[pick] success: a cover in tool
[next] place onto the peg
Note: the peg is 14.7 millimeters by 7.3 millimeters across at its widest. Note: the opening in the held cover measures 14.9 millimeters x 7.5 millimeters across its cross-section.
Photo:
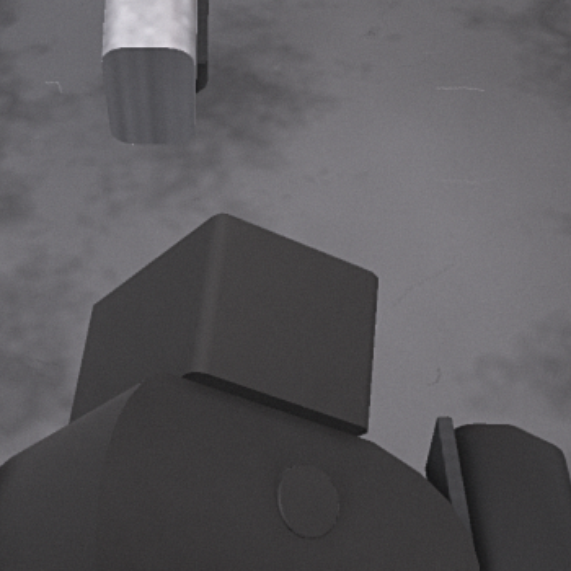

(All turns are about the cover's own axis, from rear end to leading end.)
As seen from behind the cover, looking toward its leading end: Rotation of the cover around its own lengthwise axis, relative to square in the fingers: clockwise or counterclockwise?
Clockwise
